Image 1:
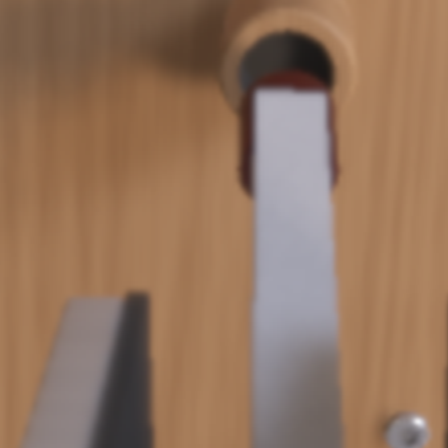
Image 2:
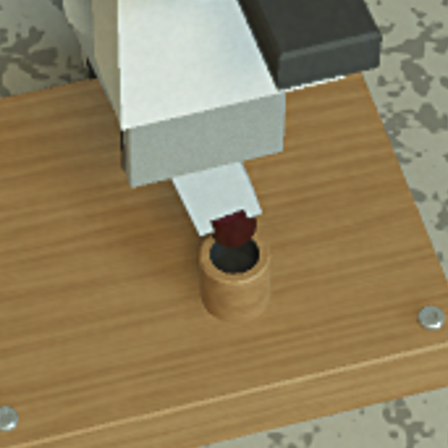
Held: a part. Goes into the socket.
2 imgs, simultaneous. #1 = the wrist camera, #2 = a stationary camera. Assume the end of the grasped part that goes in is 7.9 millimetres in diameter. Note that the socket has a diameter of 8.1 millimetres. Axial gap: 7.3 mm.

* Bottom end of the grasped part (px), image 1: (287, 108)
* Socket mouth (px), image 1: (287, 75)
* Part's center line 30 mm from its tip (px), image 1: (292, 387)
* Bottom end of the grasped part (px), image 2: (234, 228)
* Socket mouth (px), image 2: (234, 253)
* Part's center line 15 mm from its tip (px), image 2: (212, 180)
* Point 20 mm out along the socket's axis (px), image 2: (232, 180)
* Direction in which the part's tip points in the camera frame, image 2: [0.25, 0.53, 0.81]
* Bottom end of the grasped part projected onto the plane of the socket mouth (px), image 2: (235, 253)
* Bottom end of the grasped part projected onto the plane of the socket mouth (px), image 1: (287, 75)

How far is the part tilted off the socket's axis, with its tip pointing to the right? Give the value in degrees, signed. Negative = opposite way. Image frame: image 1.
-1

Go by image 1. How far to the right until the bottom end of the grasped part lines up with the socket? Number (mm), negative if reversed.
0.0

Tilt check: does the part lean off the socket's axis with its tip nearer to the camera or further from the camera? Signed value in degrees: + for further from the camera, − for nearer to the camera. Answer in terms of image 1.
-14

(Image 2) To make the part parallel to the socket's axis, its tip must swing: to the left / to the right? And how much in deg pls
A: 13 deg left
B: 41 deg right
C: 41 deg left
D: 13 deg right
A
